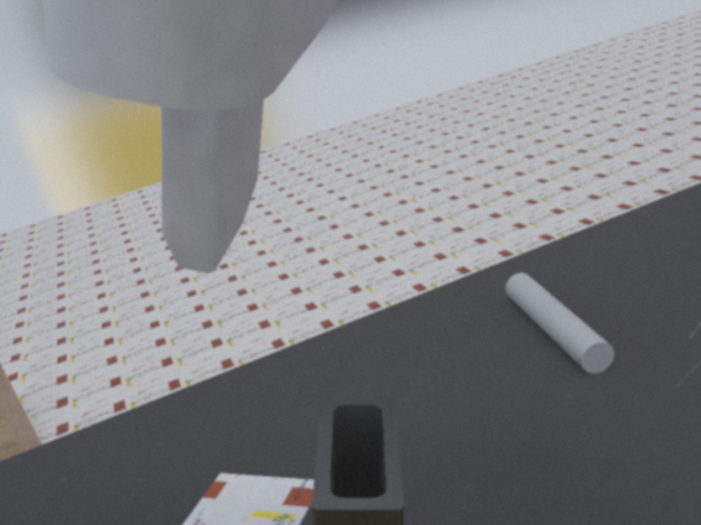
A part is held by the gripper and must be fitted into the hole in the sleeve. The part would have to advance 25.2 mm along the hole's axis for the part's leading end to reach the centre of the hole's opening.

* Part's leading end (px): [211, 241]
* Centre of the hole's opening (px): [358, 447]
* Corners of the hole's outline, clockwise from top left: [333, 404], [382, 404], [387, 498], [328, 498]
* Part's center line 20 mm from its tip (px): [219, 59]
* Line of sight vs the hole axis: 52°
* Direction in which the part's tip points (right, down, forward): [-0.15, 0.82, 0.56]
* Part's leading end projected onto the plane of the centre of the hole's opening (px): [229, 430]
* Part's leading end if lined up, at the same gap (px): [358, 253]
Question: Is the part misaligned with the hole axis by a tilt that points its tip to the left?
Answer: Yes
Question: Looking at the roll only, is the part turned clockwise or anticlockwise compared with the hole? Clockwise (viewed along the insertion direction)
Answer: Clockwise
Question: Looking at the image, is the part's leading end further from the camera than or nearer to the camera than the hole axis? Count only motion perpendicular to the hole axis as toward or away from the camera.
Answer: Further
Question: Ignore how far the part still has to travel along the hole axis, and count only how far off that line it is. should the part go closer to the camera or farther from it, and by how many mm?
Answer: closer to the camera, 5.1 mm
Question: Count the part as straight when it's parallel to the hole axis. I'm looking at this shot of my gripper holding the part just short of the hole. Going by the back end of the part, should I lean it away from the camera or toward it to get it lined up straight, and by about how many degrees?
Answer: Away from the camera, 10°
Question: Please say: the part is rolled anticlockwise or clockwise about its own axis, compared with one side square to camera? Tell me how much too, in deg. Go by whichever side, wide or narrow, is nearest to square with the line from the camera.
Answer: Clockwise, 16°
